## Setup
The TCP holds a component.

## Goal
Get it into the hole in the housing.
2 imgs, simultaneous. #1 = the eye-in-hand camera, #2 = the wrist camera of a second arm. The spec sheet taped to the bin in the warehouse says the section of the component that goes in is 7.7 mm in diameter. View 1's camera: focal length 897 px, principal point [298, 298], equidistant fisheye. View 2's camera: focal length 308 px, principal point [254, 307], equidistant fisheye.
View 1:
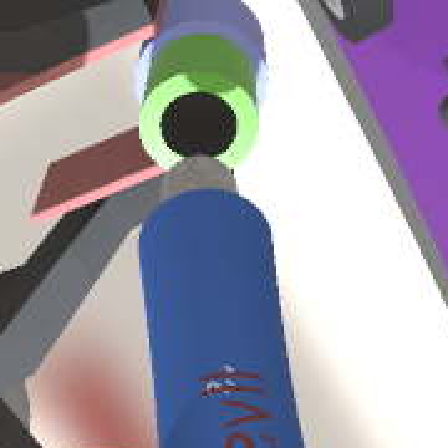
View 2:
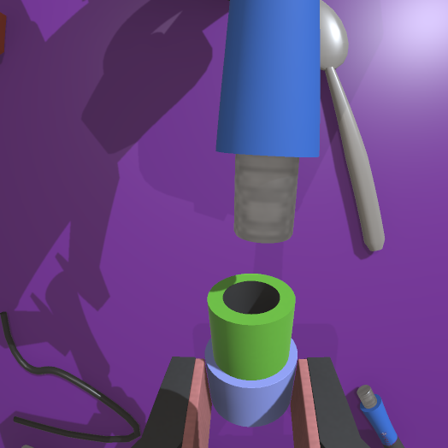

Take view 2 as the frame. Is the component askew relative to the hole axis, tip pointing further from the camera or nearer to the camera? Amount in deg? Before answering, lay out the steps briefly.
If it were straight, the component would be seen about 66° from end-on
It's seen about 71° from end-on
Its back end leans 71 - 66 = 5° further from the camera, so its tip points nearer to the camera
Answer: 5 deg nearer
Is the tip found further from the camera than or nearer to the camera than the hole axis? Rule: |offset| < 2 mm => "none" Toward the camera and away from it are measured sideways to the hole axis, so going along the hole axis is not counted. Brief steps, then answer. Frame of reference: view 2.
View 2: tip at [263, 233], hole at [251, 296]
View 1: tip at [198, 187], hole at [198, 126]
Let g be the gap along the axis, d the offset away from view 2's camera, and s the offset to the right in view 2
s ≈ 1.5 mm
In view 2 it looks 8.3 mm out along the axis: 0.81 g + 0.58 d - 0.01 s = 8.3
In view 1 it looks 0.3 mm across the axis (right is positive): 0.89 d + 0.45 s = 0.3
Solving: g = 10.6 mm, d = -0.4 mm
Answer: none
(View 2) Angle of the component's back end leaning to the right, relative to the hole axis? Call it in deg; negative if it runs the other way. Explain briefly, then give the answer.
Tip at [263, 233]
20 mm back along its center line: [271, 77]
If it were straight, that would be at [266, 76]
The difference has a component of 5.0 px to the right
At about 8.86 px/mm, that's 5.0 / 8.86 = 0.6 mm
Its back end leans asin(0.6 / 20) = 2° that way, so its tip points to the left
Answer: 2
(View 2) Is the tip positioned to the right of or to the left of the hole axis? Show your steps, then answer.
Tip at [263, 233], hole at [251, 296]
Gap along the axis ≈ 10.5 mm
Pushed straight in, it lands at [261, 298]
Its miss has a component of 10.2 px to the right
Scale that way ≈ 6.67 px/mm
Offset = 10.2 / 6.67 = 1.5 mm
Answer: Right
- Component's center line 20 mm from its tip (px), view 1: [213, 309]
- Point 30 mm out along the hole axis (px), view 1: [190, 292]
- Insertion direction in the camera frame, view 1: [-0.07, -0.61, 0.79]
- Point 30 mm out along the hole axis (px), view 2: [252, 80]
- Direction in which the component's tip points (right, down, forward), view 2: [-0.04, 0.84, 0.55]
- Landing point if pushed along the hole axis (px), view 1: [201, 139]
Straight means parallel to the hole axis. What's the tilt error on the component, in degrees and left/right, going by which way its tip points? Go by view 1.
5° left
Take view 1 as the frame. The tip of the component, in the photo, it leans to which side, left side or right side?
left
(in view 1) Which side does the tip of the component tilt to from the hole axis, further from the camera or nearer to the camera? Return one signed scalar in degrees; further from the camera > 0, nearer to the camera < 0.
1
